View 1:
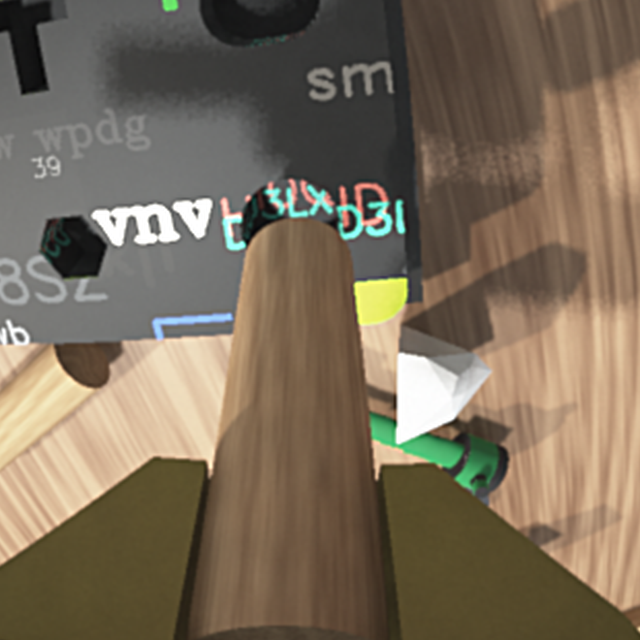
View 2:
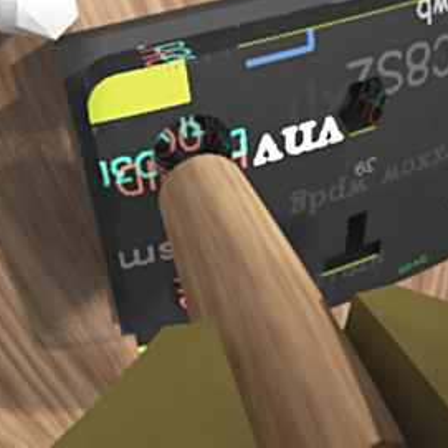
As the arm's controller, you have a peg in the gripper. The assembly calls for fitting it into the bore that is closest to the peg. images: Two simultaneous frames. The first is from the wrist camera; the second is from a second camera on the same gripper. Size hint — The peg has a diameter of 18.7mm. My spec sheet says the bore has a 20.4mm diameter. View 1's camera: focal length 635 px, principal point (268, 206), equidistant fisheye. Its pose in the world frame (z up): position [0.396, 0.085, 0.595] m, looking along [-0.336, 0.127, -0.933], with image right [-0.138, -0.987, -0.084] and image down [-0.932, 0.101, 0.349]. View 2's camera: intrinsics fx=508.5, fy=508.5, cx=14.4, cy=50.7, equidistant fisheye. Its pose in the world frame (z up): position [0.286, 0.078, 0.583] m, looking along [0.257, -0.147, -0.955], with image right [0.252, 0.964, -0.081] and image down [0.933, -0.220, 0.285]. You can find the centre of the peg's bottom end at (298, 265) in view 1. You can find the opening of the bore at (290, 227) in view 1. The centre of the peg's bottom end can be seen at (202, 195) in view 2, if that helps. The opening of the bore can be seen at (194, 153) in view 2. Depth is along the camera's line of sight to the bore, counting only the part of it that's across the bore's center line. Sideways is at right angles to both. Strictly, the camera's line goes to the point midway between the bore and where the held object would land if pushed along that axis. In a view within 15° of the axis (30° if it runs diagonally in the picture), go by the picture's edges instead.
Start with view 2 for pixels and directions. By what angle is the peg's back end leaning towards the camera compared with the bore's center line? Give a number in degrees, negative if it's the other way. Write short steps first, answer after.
If it were straight, the peg would be seen about 37° from end-on
It's seen about 30° from end-on
Its back end leans 37 - 30 = 7° towards the camera, so its leading end points away from the camera
Answer: +7
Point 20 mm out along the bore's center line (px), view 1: (284, 272)
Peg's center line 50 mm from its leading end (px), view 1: (292, 499)
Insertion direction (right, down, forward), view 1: [0.08, -0.35, 0.93]
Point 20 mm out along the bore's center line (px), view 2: (216, 198)
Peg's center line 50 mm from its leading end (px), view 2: (277, 367)
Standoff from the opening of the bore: 17.8 mm
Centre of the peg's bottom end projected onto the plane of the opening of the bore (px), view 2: (184, 155)
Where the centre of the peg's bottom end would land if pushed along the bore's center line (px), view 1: (302, 226)
